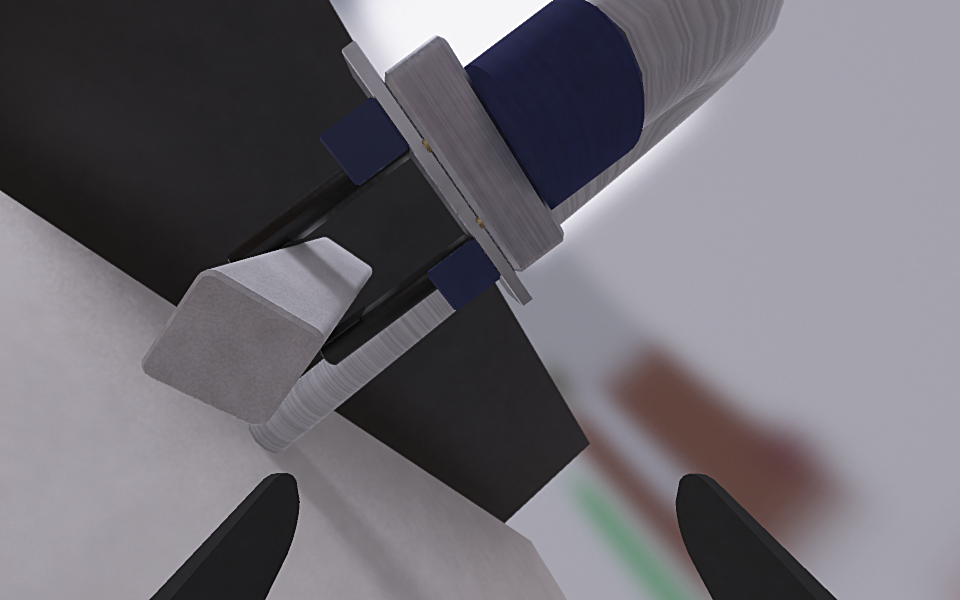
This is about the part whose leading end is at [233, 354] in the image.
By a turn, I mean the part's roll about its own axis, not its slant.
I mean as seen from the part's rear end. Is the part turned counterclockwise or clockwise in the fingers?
Clockwise

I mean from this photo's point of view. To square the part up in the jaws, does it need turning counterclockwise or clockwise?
Clockwise

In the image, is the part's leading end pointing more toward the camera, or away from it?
Toward
